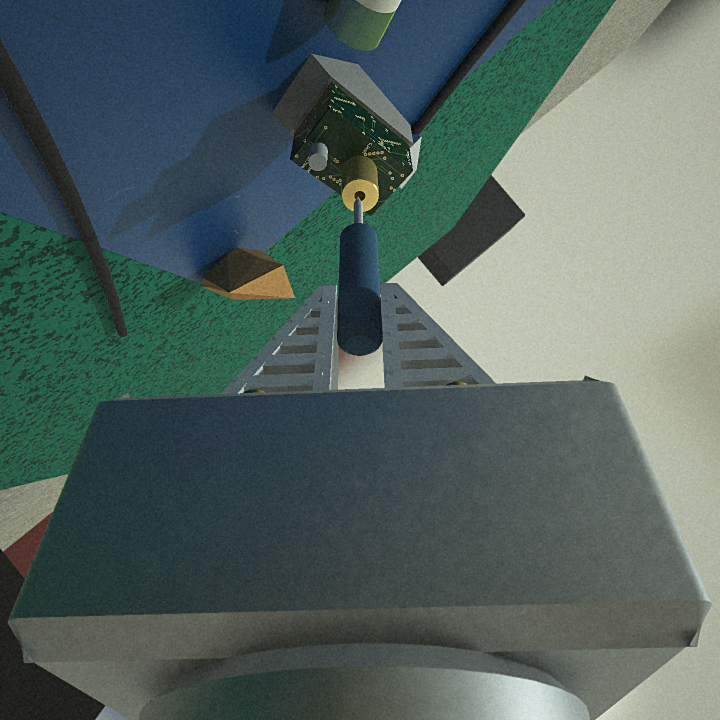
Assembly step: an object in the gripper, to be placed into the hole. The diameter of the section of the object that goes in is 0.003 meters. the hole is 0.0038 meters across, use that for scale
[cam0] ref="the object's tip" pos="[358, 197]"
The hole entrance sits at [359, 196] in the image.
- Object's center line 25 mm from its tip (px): [358, 240]
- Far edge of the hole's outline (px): [359, 201]
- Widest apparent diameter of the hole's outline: 11 px
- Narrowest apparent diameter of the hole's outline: 10 px
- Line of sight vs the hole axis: 30°
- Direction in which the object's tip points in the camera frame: [-0.01, -0.72, 0.69]
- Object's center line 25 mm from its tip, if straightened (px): [358, 240]
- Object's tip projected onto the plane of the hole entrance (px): [357, 186]
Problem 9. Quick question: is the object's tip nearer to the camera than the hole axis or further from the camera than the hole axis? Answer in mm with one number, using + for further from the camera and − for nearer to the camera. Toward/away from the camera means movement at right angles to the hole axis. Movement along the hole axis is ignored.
-3.7
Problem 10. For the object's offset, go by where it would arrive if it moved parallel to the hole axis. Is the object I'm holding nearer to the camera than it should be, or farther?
It's nearer than it should be.
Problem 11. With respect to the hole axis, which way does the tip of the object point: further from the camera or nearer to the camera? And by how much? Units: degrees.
0°
